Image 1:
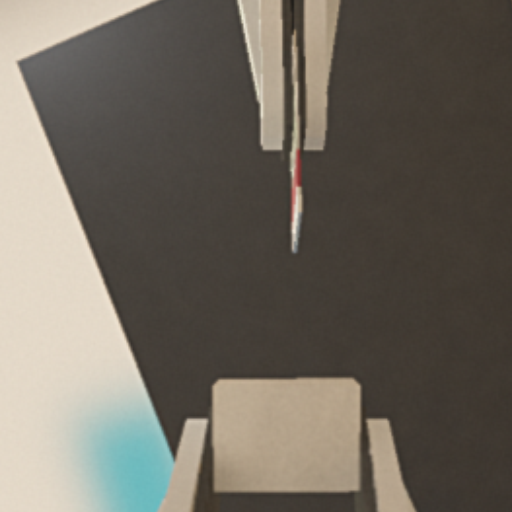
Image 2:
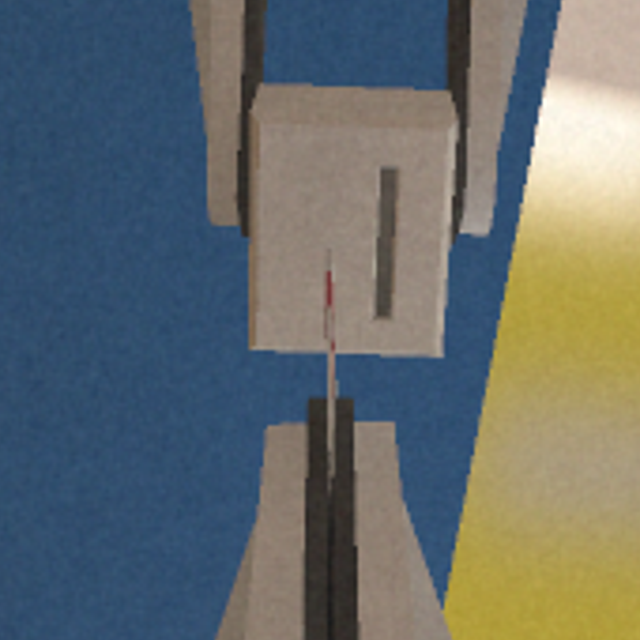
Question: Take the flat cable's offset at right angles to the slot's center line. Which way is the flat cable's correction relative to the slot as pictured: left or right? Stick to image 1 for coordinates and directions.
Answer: Left
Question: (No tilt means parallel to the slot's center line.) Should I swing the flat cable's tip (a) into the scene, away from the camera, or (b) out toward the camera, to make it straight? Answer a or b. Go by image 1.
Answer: a
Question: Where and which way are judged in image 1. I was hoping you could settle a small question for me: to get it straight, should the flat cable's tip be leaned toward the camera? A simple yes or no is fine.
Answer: No
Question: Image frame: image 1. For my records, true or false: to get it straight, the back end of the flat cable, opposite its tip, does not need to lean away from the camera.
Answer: True
